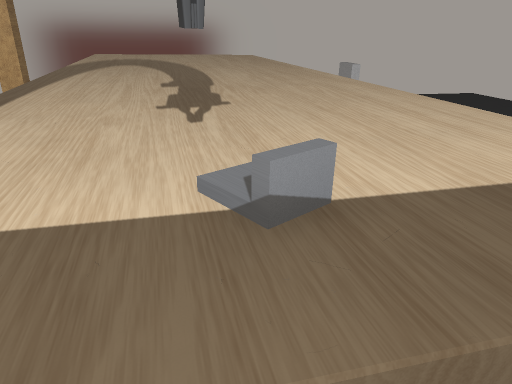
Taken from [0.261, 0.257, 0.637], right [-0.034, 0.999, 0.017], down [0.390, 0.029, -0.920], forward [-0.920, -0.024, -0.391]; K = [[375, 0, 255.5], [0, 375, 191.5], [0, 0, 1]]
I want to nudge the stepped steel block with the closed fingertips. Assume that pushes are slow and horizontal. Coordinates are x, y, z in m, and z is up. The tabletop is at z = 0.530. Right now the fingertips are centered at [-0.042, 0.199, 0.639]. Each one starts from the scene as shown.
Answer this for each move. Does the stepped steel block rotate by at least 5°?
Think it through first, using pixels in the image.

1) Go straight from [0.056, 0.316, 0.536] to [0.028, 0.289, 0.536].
Center of mass: [273, 183]
Path: [361, 215] to [312, 195]
Looking along the push, its line passes 0.018 m right of the center of mass.
Pushing on the right turns it counterclockwise.
Answer: Yes

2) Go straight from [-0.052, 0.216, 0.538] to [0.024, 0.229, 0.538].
Center of mass: [273, 183]
Path: [218, 154] to [223, 188]
Looking along the push, its line passes 0.033 m right of the center of mass.
Pushing on the right turns it counterclockwise.
Answer: Yes

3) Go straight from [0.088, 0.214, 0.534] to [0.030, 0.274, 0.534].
Center of mass: [273, 183]
Path: [182, 238] to [289, 198]
Looking along the push, its line passes 0.010 m right of the center of mass.
Pushing on the right turns it counterclockwise.
Answer: Yes
